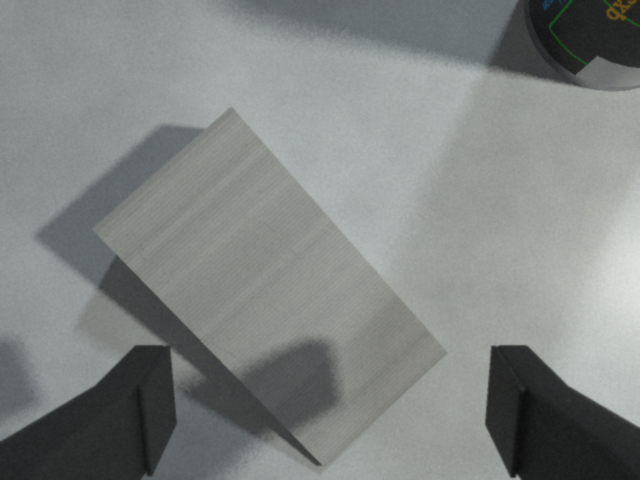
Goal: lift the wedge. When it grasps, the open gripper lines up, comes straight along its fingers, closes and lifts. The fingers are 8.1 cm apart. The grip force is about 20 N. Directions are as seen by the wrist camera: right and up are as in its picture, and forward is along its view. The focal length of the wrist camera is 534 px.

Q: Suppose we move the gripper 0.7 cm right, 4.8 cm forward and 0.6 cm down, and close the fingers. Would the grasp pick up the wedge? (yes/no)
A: no

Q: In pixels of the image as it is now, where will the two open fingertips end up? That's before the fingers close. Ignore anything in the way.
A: (232, 366) and (465, 366)

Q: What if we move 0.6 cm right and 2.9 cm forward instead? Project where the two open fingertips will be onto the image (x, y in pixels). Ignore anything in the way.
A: (217, 360) and (476, 360)

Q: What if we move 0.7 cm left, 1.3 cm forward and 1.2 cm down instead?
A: (162, 413) and (448, 413)
